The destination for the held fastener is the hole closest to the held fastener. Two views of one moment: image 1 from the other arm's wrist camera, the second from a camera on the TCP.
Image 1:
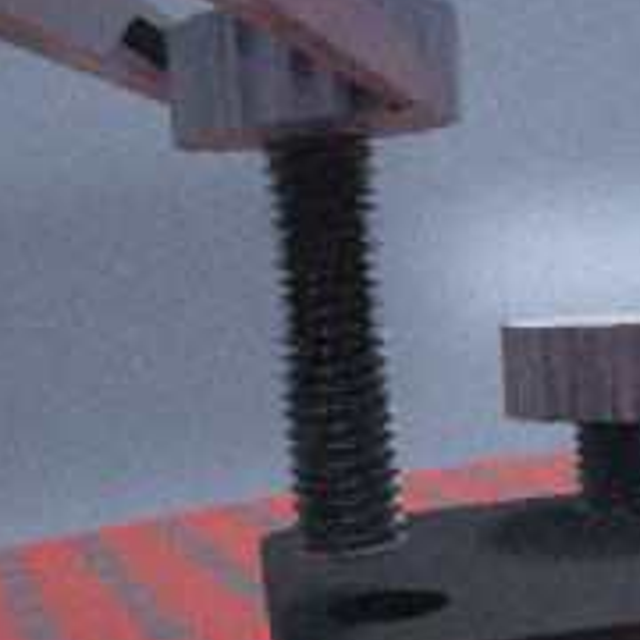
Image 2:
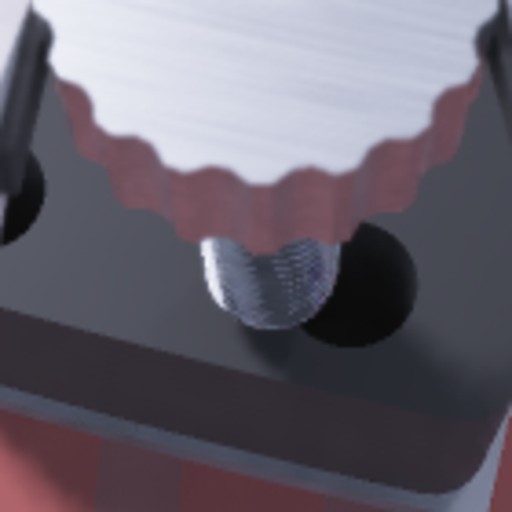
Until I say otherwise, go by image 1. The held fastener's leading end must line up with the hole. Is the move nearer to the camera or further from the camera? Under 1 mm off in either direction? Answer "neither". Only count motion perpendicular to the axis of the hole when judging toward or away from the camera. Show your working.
Image 1: tip at [352, 549], hole at [387, 605]
Image 2: tip at [272, 270], hole at [350, 283]
Let g be the gap along the axis, d the offset away from image 1's camera, and s the offset to the right in image 1
s ≈ -4.0 mm
In image 1 it looks 8.4 mm out along the axis: 0.97 g + 0.25 d = 8.4
In image 2 it looks -9.5 mm across the axis (right is positive): -0.97 d + 0.25 s = -9.5
Solving: g = 6.4 mm, d = 8.8 mm
=> Nearer
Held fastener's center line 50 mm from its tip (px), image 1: [321, 188]
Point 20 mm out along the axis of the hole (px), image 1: [373, 459]
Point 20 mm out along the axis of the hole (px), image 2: [356, 225]
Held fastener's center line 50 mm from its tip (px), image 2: [268, 91]
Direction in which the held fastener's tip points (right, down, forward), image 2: [0.03, 0.54, 0.84]
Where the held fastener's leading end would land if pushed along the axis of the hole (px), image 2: [272, 288]
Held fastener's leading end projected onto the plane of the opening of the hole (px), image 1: [356, 593]
